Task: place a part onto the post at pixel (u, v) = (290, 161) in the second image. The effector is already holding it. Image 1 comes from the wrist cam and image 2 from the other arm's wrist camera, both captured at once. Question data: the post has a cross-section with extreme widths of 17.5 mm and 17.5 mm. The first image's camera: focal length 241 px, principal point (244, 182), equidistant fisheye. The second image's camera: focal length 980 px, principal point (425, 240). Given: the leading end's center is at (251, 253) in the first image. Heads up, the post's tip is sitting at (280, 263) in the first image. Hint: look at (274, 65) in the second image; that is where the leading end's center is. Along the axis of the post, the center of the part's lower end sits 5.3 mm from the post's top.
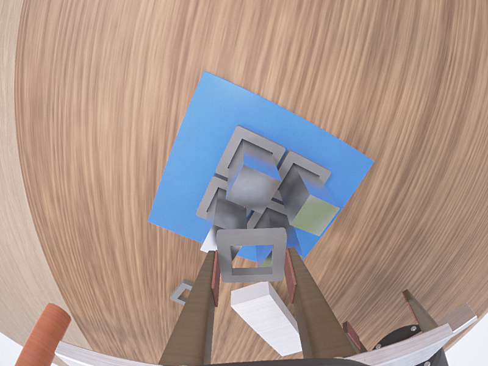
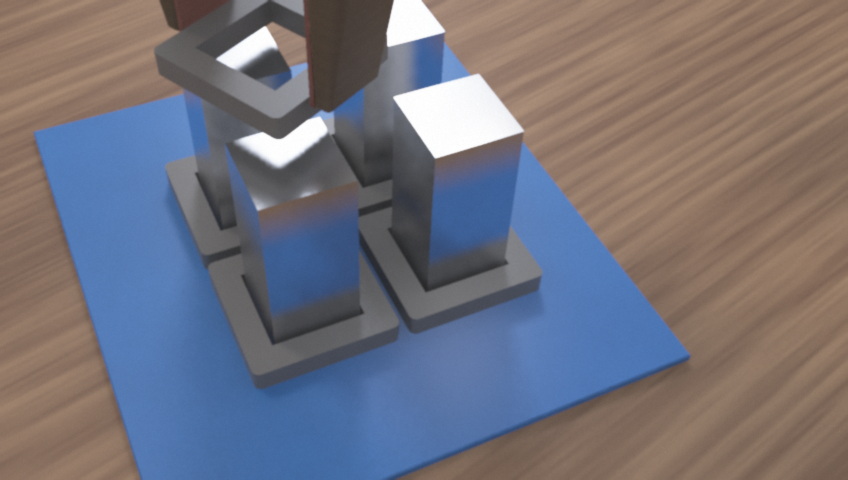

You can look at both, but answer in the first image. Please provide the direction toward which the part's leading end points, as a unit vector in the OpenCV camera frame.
[0.00, -0.44, 0.90]

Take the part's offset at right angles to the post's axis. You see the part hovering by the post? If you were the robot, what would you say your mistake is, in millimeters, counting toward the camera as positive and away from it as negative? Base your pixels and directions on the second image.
-19.6 mm

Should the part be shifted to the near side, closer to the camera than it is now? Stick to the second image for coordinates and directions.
Yes

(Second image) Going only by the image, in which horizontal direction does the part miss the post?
Leftward

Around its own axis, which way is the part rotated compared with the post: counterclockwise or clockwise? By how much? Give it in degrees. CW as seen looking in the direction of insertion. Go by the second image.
28 deg counterclockwise

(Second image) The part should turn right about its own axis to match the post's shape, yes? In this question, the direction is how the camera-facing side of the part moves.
no

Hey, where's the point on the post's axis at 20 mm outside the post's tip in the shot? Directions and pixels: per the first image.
(285, 293)

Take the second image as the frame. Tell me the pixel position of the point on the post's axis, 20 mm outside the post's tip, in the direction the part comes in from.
(281, 67)

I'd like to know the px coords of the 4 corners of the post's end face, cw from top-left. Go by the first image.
(274, 246), (303, 256), (285, 277), (257, 269)

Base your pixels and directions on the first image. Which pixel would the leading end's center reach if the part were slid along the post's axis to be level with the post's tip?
(251, 246)

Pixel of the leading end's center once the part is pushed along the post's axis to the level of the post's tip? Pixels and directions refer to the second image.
(277, 88)

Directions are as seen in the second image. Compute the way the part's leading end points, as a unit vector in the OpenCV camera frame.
[-0.02, 0.68, 0.74]
